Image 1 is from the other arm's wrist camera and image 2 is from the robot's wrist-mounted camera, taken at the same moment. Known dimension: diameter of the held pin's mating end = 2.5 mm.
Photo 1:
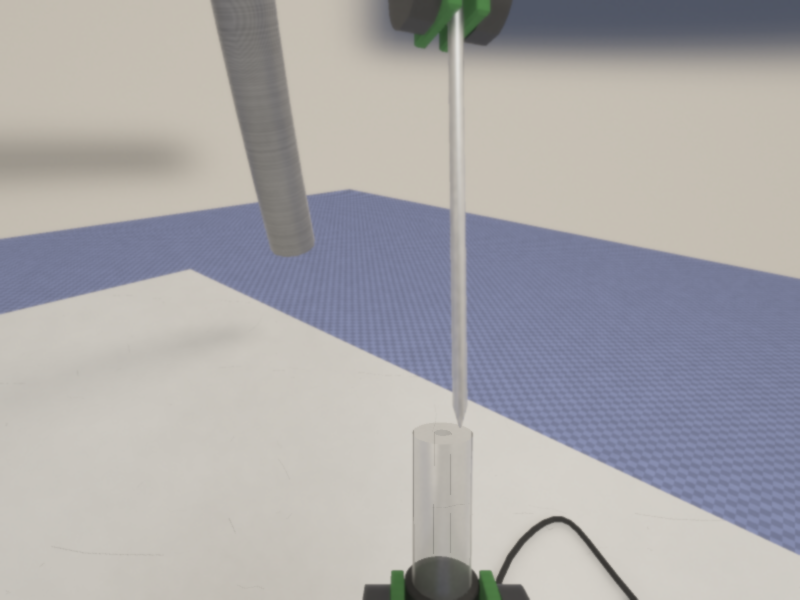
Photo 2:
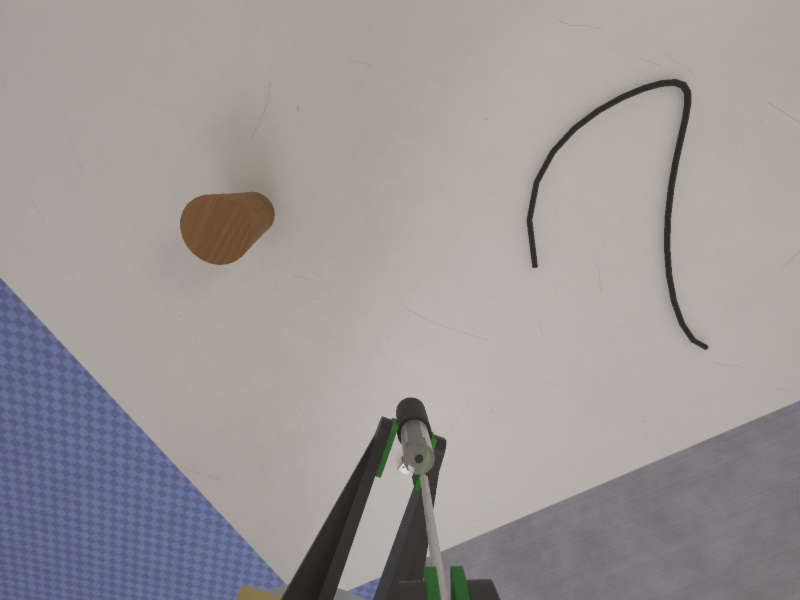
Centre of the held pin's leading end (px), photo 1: (460, 427)
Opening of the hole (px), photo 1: (442, 432)
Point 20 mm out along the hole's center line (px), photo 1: (443, 321)
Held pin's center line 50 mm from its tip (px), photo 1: (456, 127)
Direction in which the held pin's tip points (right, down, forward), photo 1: [0.02, 1.00, 0.06]
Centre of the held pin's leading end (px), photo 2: (423, 473)
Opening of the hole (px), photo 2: (418, 458)
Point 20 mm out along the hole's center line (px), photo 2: (423, 484)
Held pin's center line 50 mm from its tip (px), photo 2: (436, 562)
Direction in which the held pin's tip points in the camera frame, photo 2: [-0.01, -0.01, 1.00]
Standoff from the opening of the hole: 2.3 mm
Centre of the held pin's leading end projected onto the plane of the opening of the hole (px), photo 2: (422, 471)
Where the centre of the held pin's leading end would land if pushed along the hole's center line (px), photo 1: (460, 440)
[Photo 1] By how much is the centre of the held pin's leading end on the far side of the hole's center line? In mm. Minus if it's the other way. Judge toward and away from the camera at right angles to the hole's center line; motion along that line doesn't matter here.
-3.2
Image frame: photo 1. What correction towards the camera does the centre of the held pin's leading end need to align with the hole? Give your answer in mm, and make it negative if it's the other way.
-3.2
